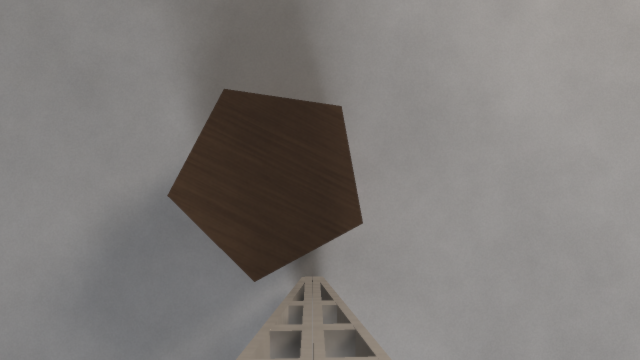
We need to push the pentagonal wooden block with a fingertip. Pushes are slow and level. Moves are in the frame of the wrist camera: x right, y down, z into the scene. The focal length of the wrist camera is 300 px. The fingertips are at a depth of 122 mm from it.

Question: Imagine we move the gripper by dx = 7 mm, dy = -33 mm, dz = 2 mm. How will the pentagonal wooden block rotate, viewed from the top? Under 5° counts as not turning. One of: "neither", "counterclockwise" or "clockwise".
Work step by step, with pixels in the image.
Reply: The push goes from (312, 296) to (330, 214).
In the image, it goes mostly up.
The center of mass is at (277, 181). Projected to the push's height, it's at (281, 183).
The push's line passes right of the center of mass.
Pushing up, right of the center of mass, turns it counterclockwise.
Answer: counterclockwise

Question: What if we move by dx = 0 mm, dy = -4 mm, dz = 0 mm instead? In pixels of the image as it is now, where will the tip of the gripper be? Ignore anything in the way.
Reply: (312, 286)

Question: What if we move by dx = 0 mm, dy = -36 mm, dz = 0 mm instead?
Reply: (312, 207)
